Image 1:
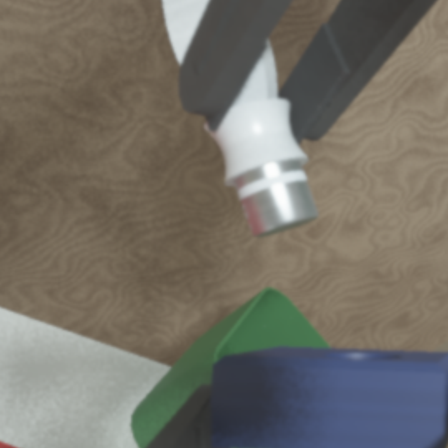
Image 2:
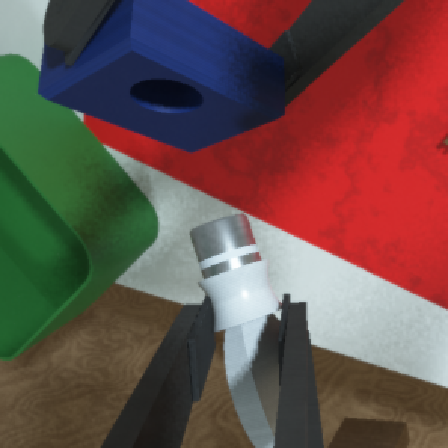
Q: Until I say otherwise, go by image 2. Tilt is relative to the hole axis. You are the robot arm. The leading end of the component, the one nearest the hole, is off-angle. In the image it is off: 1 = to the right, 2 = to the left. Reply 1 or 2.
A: 2
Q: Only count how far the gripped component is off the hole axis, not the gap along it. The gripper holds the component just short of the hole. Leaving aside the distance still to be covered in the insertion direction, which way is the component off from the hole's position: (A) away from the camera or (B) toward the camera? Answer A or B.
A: A
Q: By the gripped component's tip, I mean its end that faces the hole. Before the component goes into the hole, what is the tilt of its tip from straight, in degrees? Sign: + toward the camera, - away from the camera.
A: +7.5°
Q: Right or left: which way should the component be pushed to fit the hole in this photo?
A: It should be pushed to the left.
